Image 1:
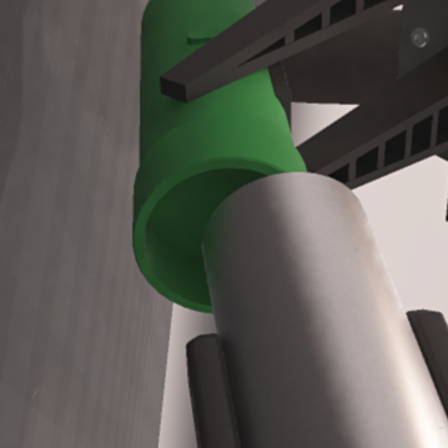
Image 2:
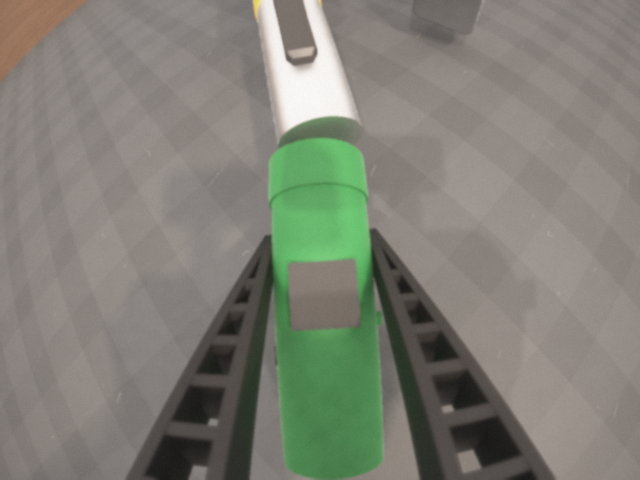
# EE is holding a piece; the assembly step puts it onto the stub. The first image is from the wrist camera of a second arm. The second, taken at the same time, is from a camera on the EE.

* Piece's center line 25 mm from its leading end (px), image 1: (217, 162)
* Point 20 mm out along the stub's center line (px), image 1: (261, 160)
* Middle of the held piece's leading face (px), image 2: (316, 163)
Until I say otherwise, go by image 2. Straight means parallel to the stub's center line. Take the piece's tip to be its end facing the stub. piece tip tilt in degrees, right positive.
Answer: 8
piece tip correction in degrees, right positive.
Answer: -8
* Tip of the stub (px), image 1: (284, 238)
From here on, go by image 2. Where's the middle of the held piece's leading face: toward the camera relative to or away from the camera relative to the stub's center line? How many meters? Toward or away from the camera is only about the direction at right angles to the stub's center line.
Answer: 0.0081 m away
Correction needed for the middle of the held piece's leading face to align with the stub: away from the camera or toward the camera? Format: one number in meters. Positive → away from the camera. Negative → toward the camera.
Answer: -0.0081
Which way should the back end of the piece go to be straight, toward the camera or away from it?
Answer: Away from the camera, by 5°.
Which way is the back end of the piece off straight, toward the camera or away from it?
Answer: Toward the camera, by 5°.
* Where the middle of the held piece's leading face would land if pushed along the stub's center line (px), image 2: (314, 154)
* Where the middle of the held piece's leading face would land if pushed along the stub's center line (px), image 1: (230, 255)
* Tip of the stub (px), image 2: (320, 140)
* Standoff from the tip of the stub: 0.0035 m
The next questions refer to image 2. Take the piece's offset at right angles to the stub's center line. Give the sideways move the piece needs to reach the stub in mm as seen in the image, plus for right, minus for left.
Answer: +3.0 mm
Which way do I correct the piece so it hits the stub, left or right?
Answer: right
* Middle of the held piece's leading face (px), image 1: (227, 240)
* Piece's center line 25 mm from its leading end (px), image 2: (320, 240)
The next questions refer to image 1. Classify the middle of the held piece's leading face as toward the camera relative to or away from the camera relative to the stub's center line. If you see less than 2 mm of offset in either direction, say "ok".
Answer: ok
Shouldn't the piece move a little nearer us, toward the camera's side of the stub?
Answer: Yes
